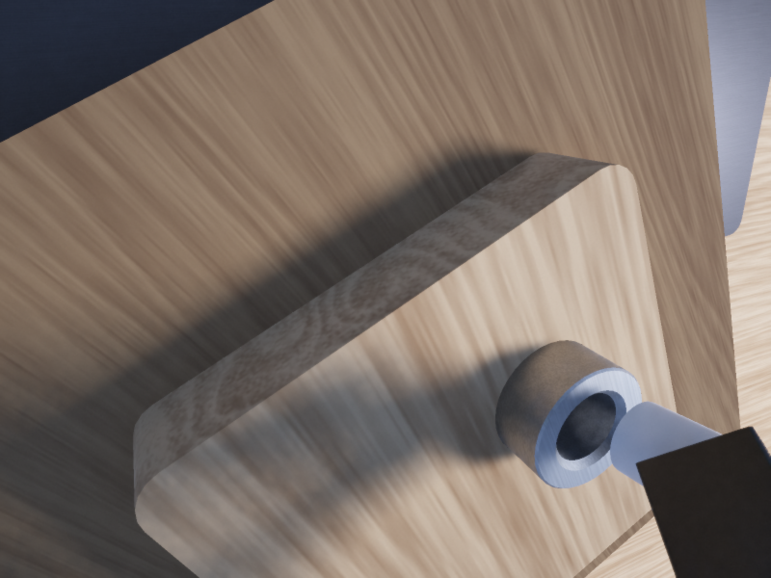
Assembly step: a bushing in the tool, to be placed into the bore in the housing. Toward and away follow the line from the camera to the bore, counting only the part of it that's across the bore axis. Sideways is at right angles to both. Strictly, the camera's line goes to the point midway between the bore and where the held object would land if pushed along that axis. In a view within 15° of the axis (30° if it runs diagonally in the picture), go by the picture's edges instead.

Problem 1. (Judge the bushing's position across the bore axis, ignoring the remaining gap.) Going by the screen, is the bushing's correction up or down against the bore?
The correction is down on the screen.

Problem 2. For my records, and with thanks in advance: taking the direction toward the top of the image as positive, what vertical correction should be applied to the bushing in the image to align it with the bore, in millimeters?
-3.8 mm

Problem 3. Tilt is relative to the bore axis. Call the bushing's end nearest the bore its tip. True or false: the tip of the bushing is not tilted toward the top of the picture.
True

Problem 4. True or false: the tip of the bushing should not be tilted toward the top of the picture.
False
